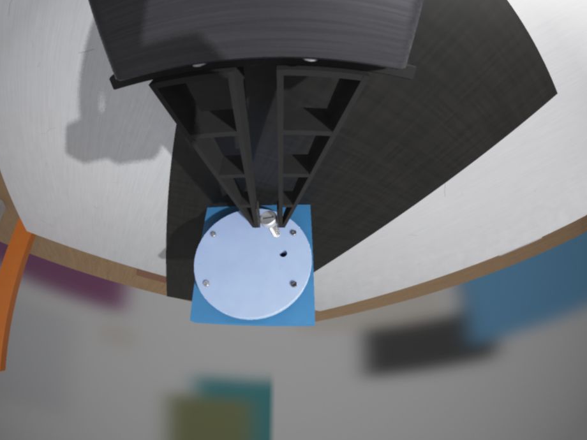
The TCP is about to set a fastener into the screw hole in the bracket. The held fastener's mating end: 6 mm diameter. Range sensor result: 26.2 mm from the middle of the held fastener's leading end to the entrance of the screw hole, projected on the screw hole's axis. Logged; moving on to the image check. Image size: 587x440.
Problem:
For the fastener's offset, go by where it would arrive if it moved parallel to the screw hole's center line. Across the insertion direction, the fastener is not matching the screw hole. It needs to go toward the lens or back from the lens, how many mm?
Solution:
Toward the lens, 3.6 mm.
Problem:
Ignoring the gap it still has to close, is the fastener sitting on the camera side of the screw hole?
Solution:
No
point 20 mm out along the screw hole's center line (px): [281, 241]
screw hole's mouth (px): [283, 253]
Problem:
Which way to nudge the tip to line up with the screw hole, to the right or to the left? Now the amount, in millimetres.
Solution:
right, 3.2 mm
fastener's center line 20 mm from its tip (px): [268, 219]
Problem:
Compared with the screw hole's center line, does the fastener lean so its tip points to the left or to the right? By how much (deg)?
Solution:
right, 11°
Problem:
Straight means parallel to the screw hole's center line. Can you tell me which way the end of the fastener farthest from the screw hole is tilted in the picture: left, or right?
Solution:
Left
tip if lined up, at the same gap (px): [281, 237]
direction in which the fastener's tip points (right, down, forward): [0.24, 0.43, 0.87]
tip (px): [276, 233]
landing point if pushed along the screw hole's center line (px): [278, 249]
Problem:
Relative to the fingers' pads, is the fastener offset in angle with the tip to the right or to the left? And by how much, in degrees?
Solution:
right, 14°
